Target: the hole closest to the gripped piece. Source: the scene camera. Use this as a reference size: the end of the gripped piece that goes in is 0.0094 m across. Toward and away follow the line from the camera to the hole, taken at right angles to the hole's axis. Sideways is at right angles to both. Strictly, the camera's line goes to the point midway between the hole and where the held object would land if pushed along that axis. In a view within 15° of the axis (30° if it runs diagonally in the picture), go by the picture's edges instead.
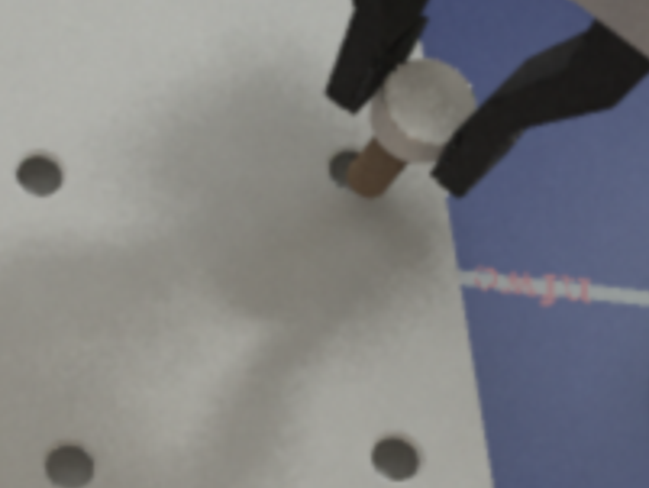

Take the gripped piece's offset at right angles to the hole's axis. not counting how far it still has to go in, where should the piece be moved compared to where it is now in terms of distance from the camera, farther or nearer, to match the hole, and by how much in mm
farther, 4.2 mm
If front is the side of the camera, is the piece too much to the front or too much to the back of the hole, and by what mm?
Too much to the front, 4.2 mm.
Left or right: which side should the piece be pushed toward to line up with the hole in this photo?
left
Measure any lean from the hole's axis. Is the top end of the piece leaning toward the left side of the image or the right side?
Right side
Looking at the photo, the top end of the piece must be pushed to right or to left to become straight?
left
